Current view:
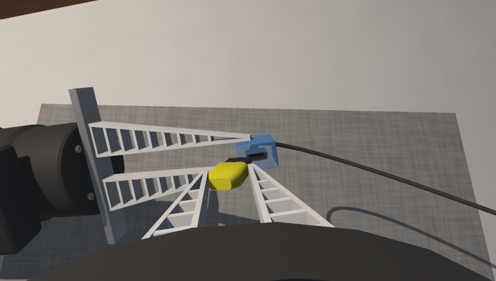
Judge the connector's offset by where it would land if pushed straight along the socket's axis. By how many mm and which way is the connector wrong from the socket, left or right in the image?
11.5 mm left

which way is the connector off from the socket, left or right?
left

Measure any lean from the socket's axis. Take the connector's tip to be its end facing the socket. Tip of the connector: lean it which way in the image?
Left

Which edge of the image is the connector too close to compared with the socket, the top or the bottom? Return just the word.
top

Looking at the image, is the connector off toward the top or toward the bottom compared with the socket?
It's off toward the top of the image.

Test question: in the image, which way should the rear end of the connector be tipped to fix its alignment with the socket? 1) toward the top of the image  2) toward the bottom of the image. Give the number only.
1

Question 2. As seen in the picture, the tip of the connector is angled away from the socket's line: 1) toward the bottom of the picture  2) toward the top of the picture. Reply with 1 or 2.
2
